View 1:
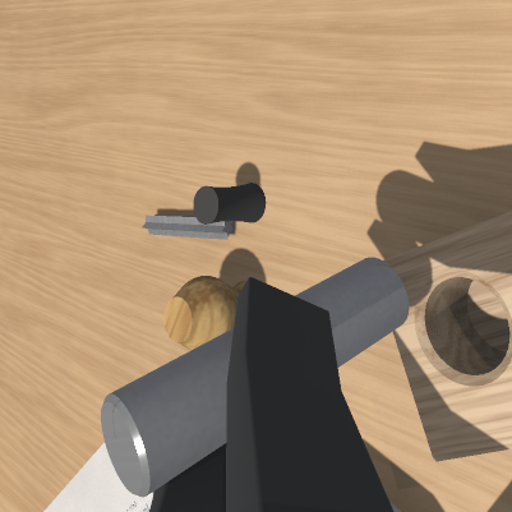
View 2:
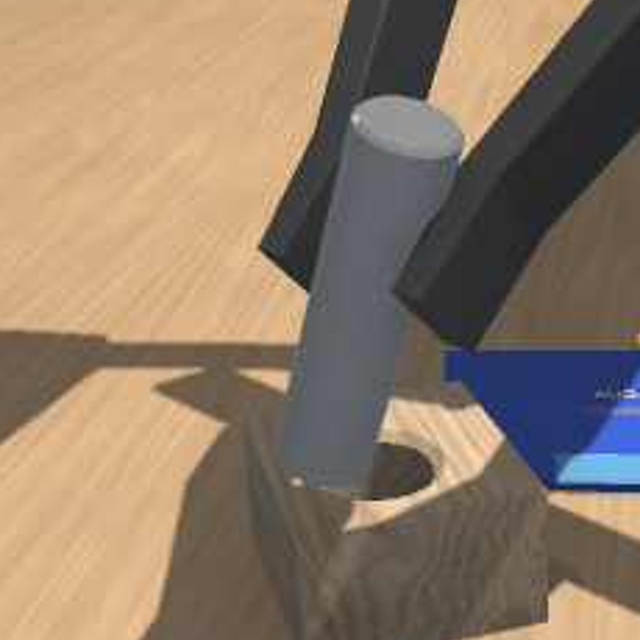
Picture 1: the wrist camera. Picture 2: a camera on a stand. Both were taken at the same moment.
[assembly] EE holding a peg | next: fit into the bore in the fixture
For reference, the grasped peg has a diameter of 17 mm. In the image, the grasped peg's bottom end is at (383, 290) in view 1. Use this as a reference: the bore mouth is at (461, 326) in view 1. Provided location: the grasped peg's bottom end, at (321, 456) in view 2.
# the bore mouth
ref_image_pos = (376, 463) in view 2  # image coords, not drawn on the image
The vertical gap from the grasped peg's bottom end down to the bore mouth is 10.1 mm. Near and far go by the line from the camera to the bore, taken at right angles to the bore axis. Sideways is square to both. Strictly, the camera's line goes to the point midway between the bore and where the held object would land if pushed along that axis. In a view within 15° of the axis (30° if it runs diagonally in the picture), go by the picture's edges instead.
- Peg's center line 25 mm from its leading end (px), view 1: (305, 337)
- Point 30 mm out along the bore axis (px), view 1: (394, 355)
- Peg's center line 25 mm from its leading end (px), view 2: (351, 344)
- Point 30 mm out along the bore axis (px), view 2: (368, 315)
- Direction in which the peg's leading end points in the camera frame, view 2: [-0.18, 0.82, 0.54]
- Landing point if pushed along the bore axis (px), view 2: (325, 507)
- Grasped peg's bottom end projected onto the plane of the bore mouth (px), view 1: (405, 285)
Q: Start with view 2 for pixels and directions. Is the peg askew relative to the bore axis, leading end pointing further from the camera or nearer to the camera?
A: Further
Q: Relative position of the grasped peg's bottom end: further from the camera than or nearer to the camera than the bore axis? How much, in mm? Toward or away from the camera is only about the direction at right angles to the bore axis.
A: 13.8 mm nearer
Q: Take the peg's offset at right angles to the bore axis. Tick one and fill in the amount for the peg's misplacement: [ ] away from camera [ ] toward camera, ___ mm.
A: Toward camera, 13.8 mm
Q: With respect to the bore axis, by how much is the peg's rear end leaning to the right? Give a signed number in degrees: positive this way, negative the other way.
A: 14
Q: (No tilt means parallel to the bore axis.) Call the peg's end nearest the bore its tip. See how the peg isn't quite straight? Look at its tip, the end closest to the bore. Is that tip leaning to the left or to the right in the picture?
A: Left
